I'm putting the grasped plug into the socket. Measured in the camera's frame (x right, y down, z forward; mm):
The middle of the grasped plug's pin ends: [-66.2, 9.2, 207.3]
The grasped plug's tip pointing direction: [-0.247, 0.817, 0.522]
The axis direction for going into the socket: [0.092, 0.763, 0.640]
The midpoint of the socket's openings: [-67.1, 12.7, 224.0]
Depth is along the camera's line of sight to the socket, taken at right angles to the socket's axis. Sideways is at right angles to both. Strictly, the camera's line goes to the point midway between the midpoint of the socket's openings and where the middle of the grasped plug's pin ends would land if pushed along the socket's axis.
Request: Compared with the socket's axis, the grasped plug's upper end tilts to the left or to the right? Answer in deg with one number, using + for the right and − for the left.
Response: 21

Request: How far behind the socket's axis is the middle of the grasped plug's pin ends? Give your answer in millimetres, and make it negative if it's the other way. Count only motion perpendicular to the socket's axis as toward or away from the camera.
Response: -10

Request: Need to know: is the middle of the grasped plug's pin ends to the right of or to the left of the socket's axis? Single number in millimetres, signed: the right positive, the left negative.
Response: -3
